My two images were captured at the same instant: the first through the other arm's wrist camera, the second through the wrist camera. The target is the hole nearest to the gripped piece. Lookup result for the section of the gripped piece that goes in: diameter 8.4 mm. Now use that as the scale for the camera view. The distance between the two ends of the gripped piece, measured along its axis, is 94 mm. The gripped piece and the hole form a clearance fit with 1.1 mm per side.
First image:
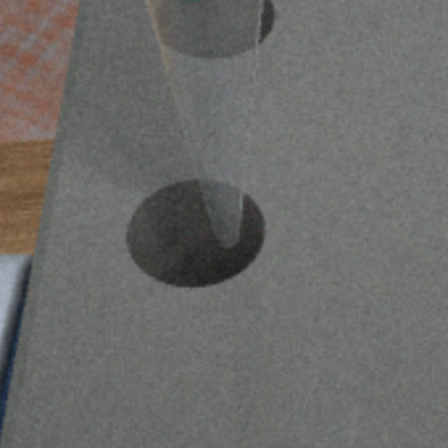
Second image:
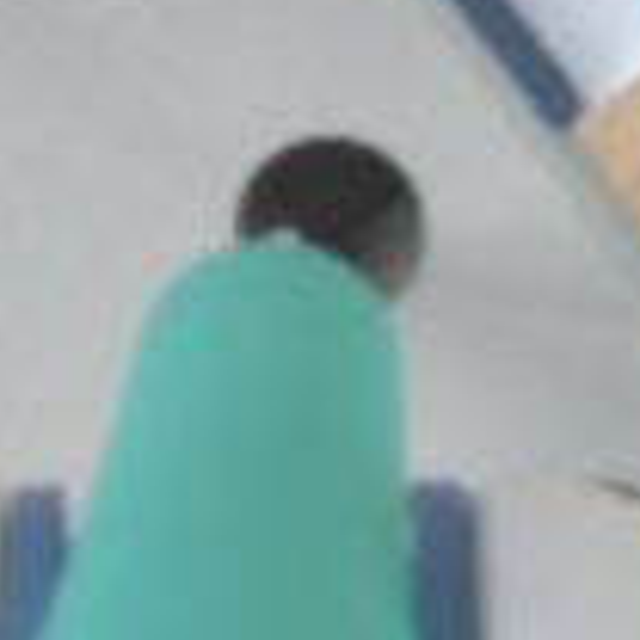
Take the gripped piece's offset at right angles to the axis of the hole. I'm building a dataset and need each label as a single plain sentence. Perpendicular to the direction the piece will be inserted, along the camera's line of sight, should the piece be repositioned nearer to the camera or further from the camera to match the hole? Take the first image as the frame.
It should be repositioned further from the camera.
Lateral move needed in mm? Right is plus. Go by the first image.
-2 mm
